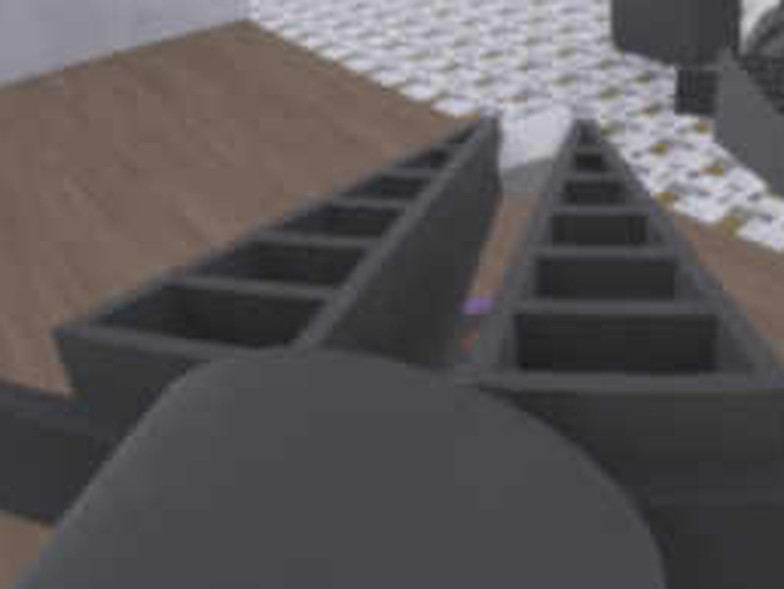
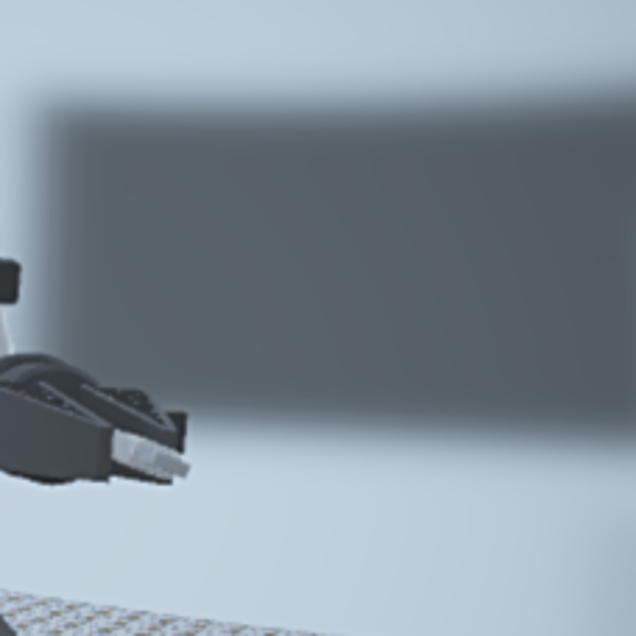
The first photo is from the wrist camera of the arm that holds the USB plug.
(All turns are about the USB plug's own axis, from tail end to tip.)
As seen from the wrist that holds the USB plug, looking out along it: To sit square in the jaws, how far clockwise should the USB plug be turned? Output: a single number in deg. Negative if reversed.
+18.5
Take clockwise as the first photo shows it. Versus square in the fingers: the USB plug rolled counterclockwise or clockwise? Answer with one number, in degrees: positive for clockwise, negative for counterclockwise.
-18.5
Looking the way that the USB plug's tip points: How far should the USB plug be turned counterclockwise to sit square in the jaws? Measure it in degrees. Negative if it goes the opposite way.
-18.5
